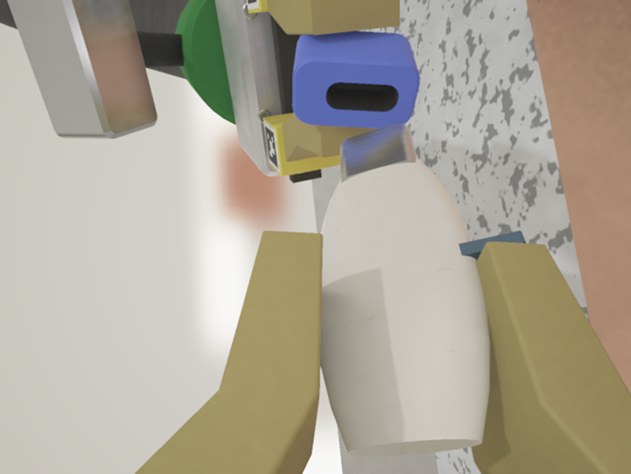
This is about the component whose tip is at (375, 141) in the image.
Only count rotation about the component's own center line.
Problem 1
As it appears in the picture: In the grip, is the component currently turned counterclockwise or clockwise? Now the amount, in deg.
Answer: 24 deg counterclockwise
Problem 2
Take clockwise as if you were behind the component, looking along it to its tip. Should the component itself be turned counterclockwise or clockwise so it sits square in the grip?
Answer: Clockwise
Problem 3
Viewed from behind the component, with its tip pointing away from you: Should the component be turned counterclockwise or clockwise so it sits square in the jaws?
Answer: Clockwise
